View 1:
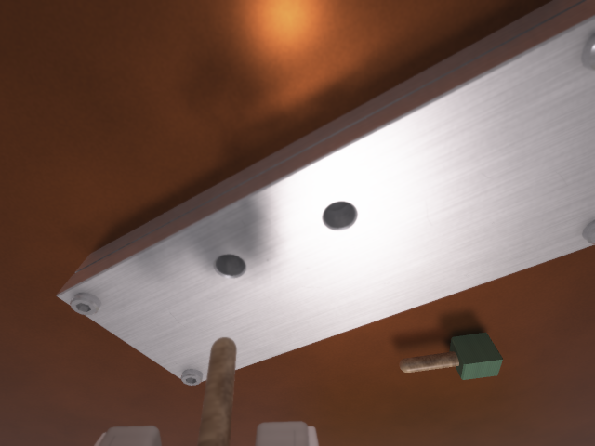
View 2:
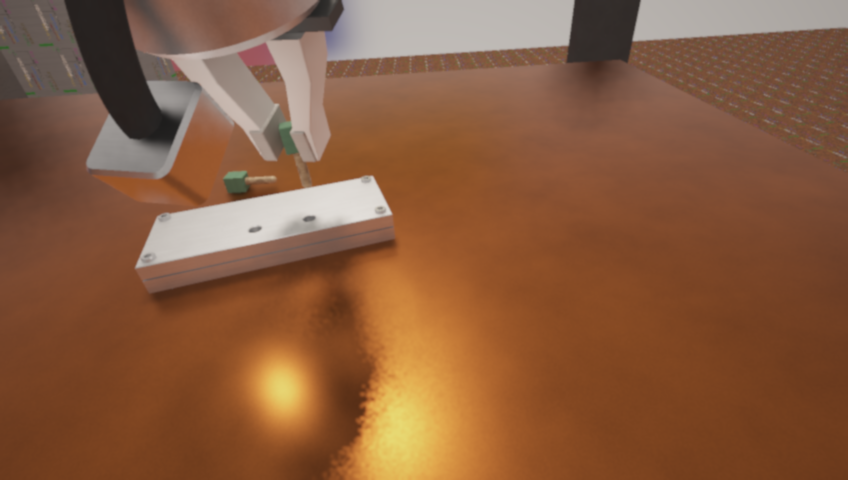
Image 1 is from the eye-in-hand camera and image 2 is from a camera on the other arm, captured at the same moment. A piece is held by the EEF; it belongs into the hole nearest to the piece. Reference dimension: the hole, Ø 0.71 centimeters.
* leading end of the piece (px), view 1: x=224, y=339
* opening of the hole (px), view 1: x=230, y=266
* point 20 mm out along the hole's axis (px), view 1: x=213, y=339
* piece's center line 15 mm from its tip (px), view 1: x=216, y=416
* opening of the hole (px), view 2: x=309, y=218
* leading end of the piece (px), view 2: x=308, y=188
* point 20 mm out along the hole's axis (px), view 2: x=301, y=186
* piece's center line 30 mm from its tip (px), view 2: x=293, y=135
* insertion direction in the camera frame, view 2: [0.06, 0.82, 0.57]
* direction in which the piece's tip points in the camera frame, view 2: [0.12, 0.84, 0.52]
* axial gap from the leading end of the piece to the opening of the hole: 15 mm
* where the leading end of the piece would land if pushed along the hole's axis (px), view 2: x=313, y=211
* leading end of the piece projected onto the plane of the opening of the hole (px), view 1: x=234, y=287

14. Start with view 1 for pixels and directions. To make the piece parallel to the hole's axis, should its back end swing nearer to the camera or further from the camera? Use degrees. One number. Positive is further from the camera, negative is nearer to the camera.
-0.8

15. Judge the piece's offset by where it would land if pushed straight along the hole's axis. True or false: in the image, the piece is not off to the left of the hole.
True

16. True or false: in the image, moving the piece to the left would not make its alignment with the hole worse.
True

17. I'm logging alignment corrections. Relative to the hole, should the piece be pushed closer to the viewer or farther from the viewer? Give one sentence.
It should be pushed closer to the viewer.

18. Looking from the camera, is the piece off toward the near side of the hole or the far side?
Far side

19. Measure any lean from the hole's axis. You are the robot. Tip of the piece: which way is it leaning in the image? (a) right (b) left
b

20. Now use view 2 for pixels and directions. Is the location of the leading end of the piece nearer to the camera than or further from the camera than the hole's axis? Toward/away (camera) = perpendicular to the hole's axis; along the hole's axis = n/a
further

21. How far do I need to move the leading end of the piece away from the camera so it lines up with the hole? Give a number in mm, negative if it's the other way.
-6

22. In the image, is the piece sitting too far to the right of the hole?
Yes

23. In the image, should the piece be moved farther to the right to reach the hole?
No
